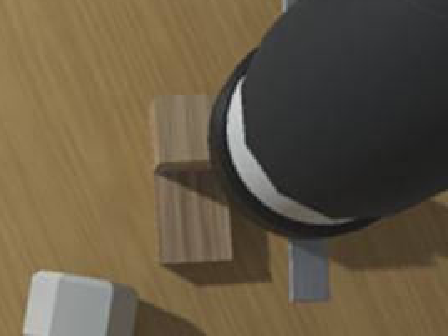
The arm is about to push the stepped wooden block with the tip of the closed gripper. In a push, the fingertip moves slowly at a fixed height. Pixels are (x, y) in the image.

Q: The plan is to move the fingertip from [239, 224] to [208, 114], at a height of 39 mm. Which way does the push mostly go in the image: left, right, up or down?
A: up

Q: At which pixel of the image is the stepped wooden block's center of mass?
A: [190, 155]

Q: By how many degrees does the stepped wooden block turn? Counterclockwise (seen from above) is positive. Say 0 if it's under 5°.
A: 33
